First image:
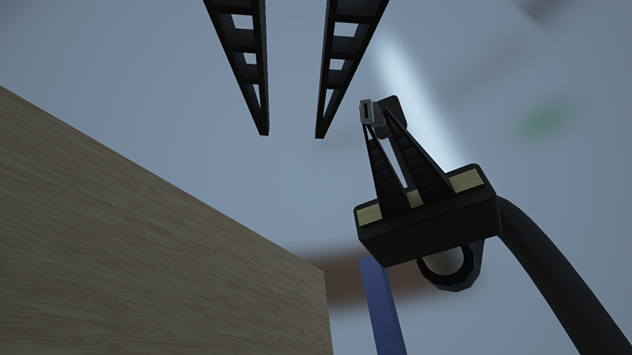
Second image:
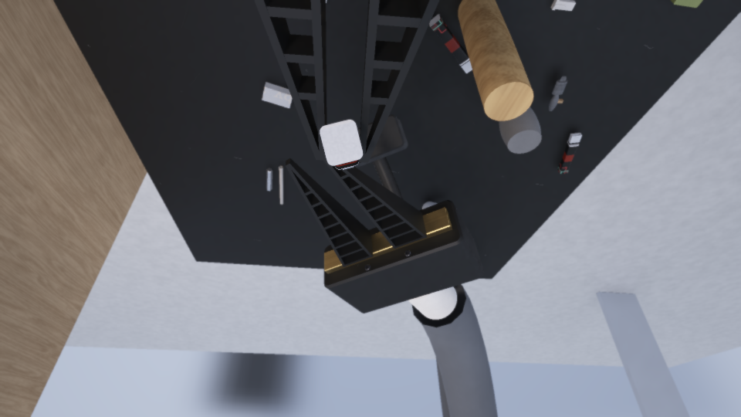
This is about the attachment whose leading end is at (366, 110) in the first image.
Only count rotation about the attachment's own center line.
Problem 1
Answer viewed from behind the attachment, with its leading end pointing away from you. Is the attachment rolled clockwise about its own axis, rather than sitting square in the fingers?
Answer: No
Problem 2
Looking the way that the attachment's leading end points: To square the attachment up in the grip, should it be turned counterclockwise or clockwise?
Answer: Clockwise
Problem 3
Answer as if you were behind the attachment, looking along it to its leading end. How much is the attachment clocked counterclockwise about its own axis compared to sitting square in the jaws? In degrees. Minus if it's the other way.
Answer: 17.1
